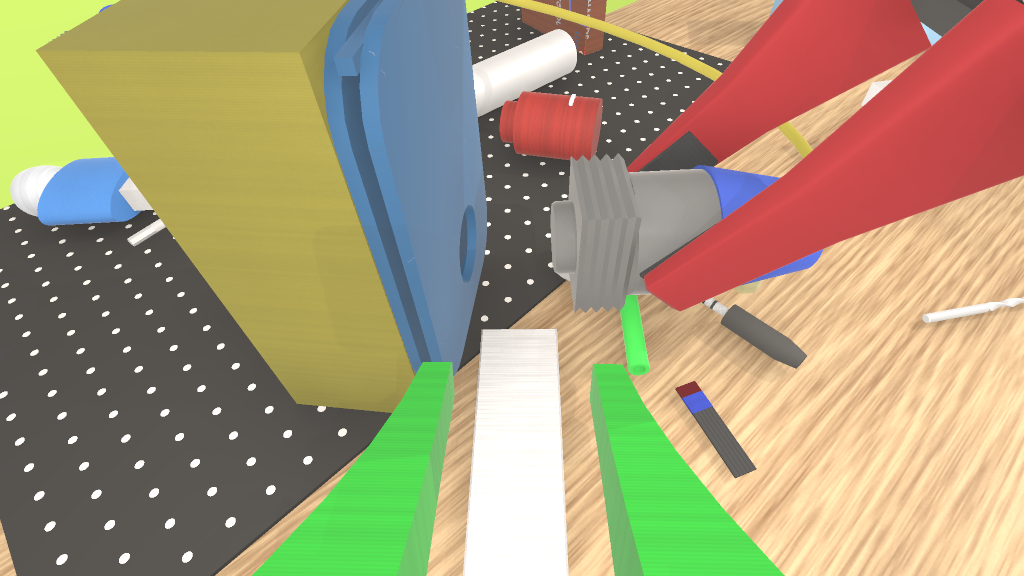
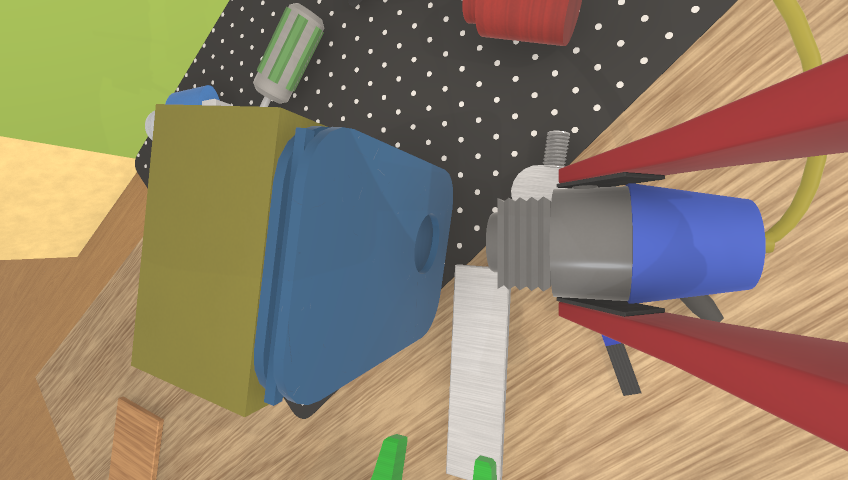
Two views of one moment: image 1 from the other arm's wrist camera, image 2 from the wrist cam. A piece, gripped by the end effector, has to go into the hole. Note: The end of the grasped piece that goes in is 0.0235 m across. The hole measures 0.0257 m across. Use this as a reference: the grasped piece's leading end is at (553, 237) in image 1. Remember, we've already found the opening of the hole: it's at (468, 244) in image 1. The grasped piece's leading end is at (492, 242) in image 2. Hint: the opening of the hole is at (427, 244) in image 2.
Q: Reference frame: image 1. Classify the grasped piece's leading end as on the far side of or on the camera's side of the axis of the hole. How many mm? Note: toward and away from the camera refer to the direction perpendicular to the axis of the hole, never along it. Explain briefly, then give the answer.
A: Image 1: tip at (553, 237), hole at (468, 244)
Image 2: tip at (492, 242), hole at (427, 244)
Let g be the gap along the axis, d the offset away from image 1's camera, and s the offset downward in image 1
s ≈ -3.5 mm
In image 1 it looks 27.2 mm out along the axis: 0.98 g + 0.2 d = 27.2
In image 2 it looks -5.0 mm across the axis (down is positive): -0.78 d + 0.62 s = -5.0
Solving: g = 27.0 mm, d = 3.6 mm
Final answer: 3.6 mm to the far side
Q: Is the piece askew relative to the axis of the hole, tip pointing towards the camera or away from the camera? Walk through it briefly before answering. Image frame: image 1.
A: If it were straight, the piece would be seen about 88° from end-on
It's seen about 94° from end-on
Its tail end leans 94 - 88 = 6° away from the camera, so its tip points towards the camera
Final answer: towards
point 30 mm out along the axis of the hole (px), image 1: (561, 249)
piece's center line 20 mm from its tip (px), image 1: (615, 235)
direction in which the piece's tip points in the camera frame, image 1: [-1.00, 0.05, 0.02]
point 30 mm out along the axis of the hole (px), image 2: (498, 256)
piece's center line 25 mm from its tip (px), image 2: (560, 242)
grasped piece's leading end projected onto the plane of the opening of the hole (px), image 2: (429, 232)
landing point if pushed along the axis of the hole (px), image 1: (471, 233)
